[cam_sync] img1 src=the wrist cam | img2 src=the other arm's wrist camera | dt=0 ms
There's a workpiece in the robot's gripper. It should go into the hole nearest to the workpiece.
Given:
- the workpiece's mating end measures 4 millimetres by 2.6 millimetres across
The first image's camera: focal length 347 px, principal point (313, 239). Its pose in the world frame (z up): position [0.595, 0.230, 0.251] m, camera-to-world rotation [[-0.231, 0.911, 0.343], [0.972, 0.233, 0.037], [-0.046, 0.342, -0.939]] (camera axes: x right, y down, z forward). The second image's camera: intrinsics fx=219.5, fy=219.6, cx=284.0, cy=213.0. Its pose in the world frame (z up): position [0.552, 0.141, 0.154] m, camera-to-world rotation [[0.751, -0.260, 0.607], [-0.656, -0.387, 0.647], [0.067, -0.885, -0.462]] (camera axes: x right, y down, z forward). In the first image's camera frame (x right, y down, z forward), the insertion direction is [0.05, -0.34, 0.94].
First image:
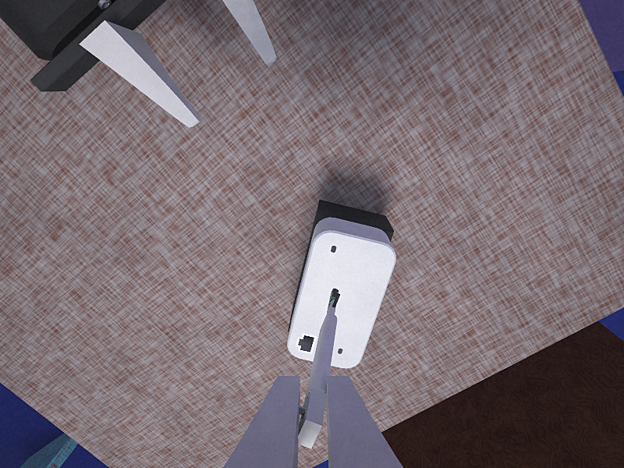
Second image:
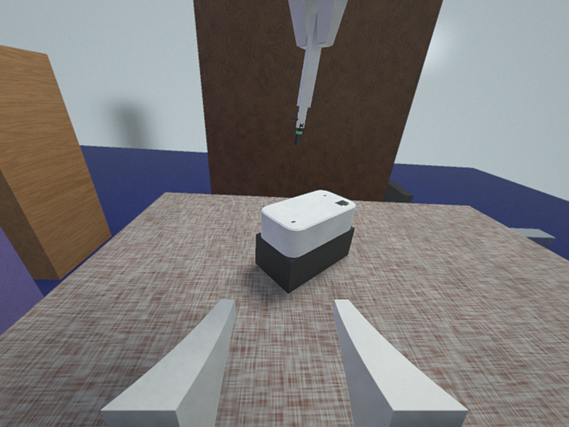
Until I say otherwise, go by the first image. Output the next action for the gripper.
Swing the workpiece's tail end 6° right, pivoting on its tip. Twist it 5° counterclockwise, as seen from its tail end. Shift the workpiece 5.8 mm to the far side. Then guide it straight in.
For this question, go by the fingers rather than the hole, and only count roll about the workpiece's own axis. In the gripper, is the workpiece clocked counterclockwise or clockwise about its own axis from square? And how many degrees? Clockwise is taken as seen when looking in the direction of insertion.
Hard to tell from this view: probably between 47° clockwise and 11° clockwise. A closer look or another angle would help.
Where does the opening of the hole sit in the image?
(333, 249)
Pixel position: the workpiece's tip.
(334, 292)
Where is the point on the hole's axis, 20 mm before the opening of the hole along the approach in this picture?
(333, 263)
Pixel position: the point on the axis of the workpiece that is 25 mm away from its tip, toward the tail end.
(328, 328)
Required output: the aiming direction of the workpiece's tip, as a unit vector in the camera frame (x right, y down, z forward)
[0.15, -0.34, 0.93]
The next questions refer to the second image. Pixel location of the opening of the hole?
(293, 221)
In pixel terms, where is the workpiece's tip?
(296, 144)
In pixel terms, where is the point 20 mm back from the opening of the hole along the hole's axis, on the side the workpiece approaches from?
(295, 199)
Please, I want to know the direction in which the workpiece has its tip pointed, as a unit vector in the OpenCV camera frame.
[-0.15, 0.85, 0.51]
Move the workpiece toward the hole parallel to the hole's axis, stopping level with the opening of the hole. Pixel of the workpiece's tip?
(289, 224)
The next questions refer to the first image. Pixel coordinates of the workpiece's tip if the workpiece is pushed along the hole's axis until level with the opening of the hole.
(333, 239)
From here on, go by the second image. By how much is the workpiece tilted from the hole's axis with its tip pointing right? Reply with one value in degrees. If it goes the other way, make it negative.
-5
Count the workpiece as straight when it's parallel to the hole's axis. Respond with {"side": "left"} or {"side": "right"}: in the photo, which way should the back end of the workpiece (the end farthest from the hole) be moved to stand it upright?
{"side": "left"}
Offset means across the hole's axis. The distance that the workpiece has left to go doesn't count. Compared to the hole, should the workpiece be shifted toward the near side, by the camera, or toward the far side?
Toward the far side, 5.1 mm.
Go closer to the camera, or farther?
Farther.
